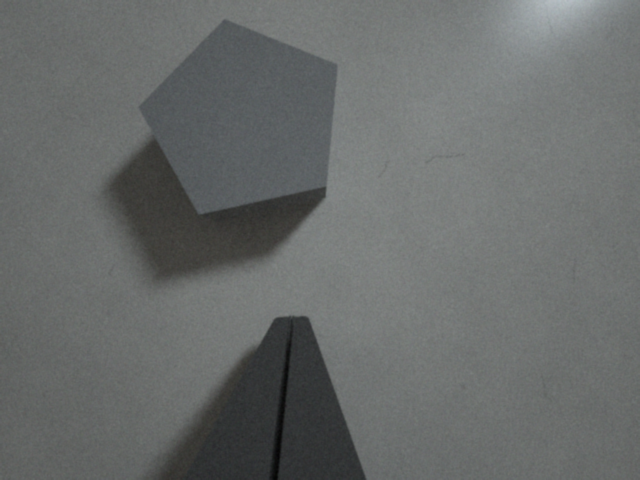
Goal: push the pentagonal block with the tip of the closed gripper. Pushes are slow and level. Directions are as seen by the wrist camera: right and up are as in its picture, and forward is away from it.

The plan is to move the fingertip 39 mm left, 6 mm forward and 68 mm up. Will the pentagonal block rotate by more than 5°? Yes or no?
Yes

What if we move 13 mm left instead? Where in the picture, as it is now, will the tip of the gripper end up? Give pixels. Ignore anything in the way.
(255, 320)
